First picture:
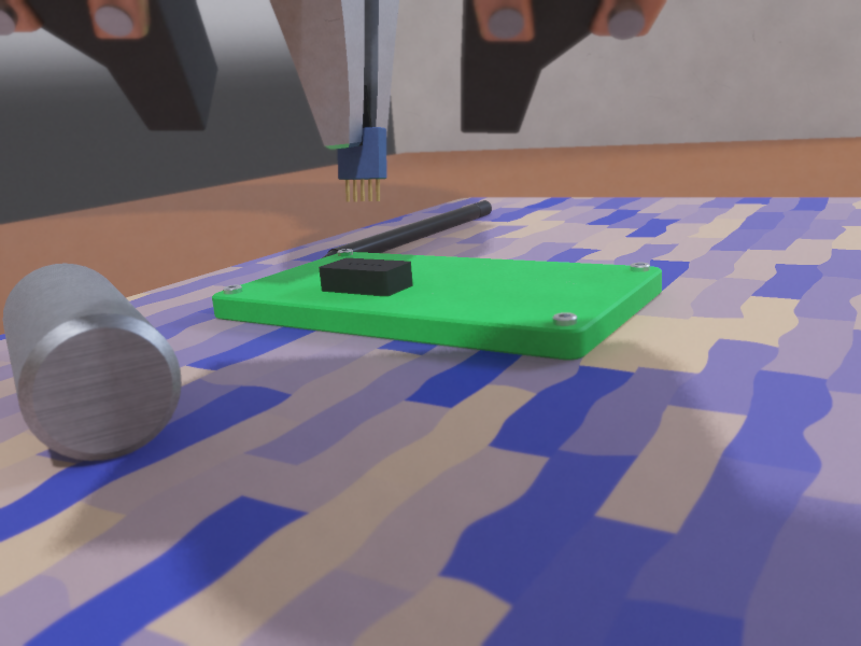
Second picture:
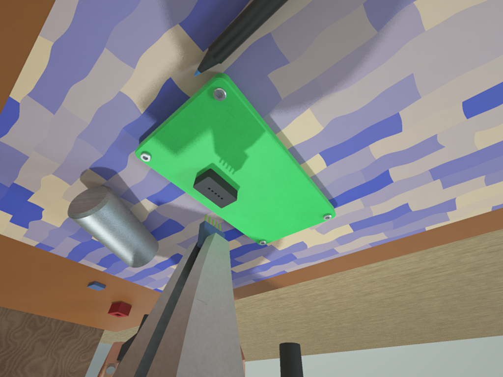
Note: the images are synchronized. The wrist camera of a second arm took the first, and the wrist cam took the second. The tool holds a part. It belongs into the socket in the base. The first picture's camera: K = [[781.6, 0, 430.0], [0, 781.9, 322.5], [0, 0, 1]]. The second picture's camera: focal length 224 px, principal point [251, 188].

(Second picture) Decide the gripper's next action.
Tilt the part's rear end 5 degrees to the left and 7 degrees further from the camera, pivoting on its tip. Move the part 1 mm to the left and 1 mm nearer to the camera. Then guide it straight in.
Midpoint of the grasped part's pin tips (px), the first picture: [362, 201]
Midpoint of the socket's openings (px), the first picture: [364, 264]
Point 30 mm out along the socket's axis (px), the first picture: [353, 154]
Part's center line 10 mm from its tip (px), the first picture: [361, 163]
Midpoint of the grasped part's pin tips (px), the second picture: [213, 219]
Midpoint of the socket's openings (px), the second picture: [215, 193]
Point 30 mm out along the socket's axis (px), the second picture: [207, 240]
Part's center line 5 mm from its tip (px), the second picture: [212, 227]
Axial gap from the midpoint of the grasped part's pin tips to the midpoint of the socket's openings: 17 mm
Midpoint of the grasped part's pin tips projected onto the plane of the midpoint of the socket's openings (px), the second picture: [217, 194]
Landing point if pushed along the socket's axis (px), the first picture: [369, 264]
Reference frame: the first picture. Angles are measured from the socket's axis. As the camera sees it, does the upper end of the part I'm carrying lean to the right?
Yes
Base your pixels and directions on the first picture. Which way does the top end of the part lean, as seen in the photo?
Right
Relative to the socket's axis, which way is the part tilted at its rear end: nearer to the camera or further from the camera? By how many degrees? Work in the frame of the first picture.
7 degrees further
